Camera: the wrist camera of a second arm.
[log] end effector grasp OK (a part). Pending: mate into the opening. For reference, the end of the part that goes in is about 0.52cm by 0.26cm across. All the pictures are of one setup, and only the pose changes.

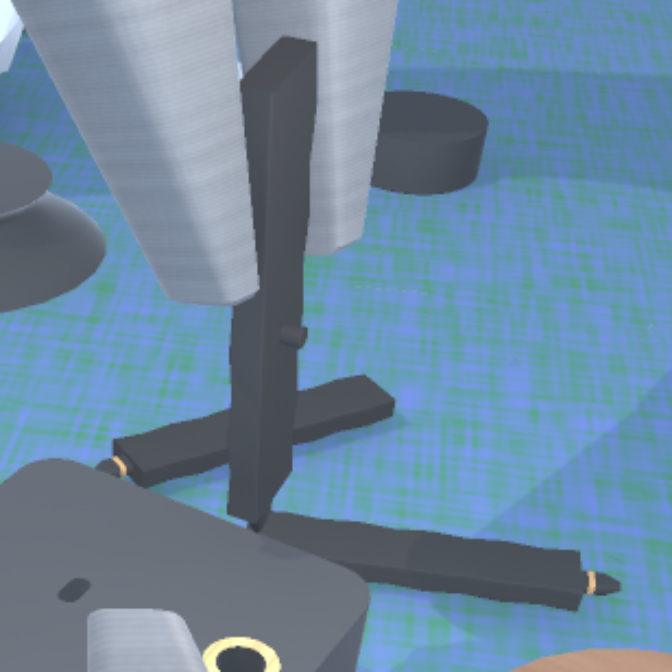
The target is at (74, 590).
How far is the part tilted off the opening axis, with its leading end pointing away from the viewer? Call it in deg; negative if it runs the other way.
+8

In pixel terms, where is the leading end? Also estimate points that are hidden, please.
(258, 528)

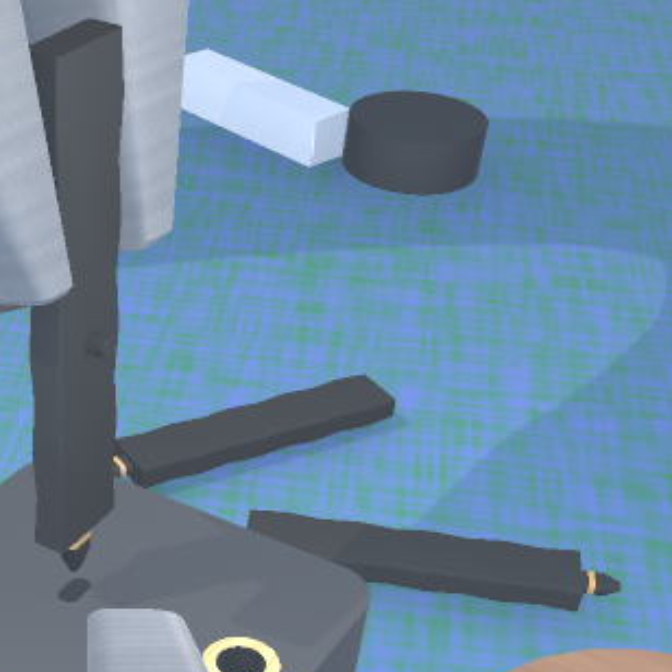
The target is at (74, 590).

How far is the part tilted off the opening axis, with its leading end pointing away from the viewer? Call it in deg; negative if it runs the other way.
0

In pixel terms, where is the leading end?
(75, 567)

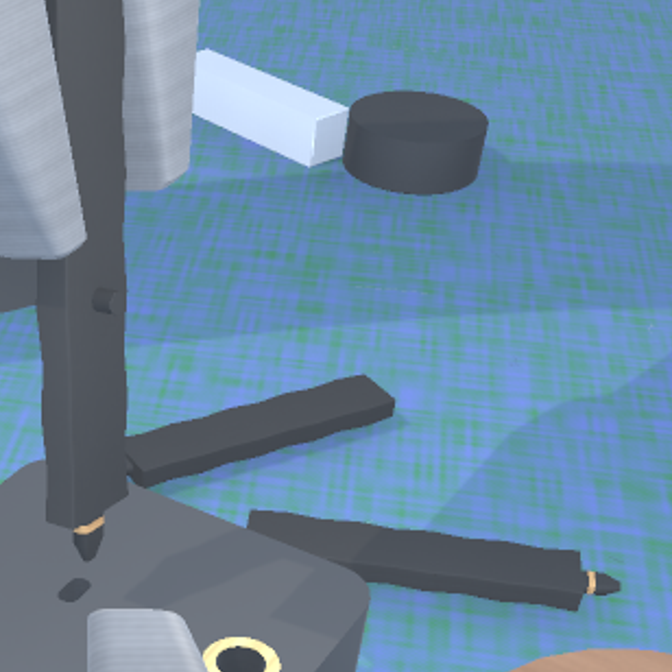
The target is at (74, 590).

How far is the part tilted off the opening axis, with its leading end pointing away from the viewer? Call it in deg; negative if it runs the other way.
-11

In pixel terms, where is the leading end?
(89, 558)

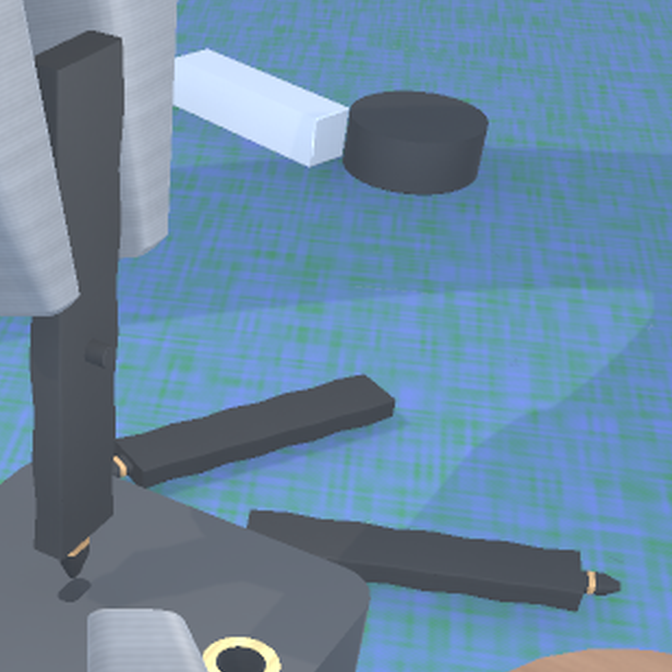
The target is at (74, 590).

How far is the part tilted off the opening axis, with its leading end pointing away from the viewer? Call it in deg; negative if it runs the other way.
0

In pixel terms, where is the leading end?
(74, 573)

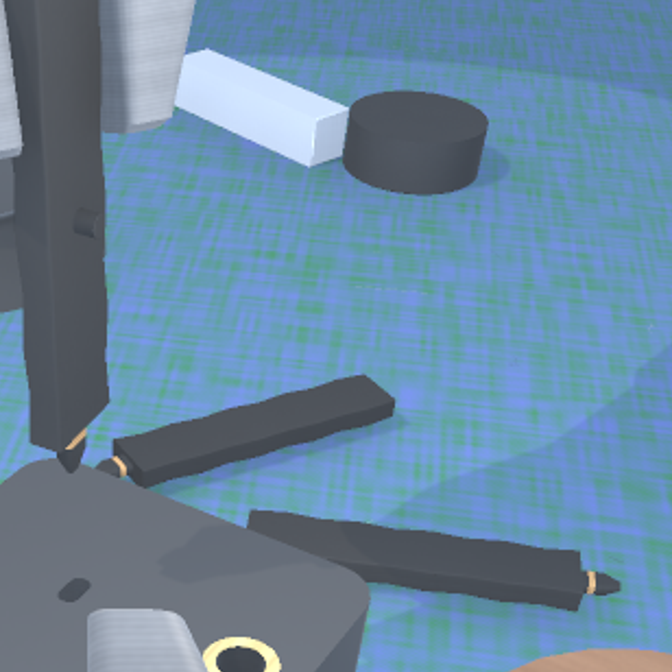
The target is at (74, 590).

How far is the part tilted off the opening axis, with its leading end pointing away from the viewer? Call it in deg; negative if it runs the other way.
+3

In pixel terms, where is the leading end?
(72, 468)

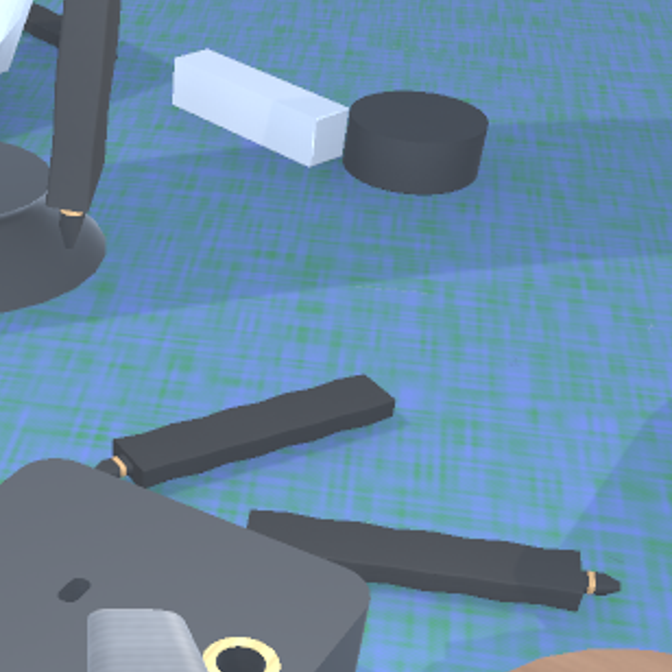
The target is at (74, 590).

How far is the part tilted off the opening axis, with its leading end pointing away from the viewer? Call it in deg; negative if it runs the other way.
+4

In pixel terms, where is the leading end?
(69, 244)

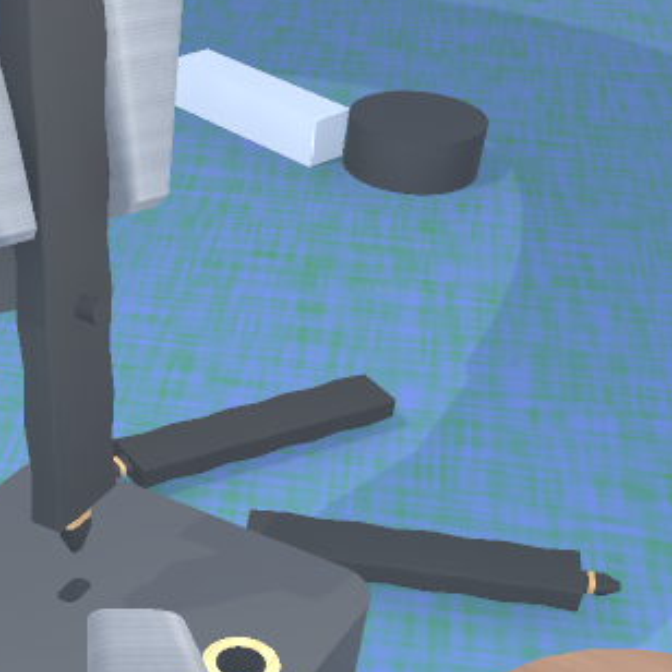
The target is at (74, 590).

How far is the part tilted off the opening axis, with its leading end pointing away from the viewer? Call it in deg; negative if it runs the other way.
-1

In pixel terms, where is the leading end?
(76, 548)

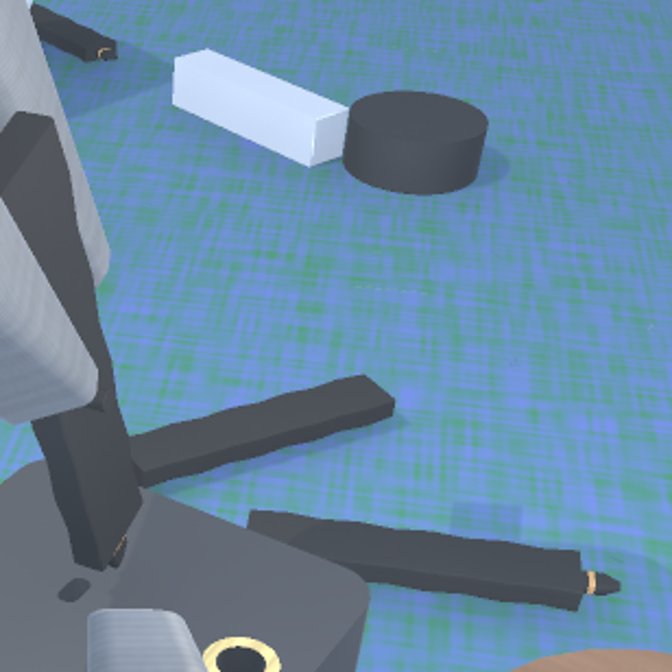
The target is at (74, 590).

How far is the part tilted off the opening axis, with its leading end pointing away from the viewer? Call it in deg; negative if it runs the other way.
+16

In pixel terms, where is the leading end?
(117, 562)
